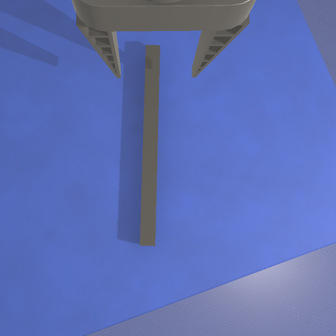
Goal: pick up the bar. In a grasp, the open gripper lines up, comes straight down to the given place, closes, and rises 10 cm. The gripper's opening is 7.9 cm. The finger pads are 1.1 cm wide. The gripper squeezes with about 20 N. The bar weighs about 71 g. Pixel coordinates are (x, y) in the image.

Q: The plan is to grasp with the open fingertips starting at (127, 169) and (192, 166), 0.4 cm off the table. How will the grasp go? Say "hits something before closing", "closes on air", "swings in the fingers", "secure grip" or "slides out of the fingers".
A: secure grip
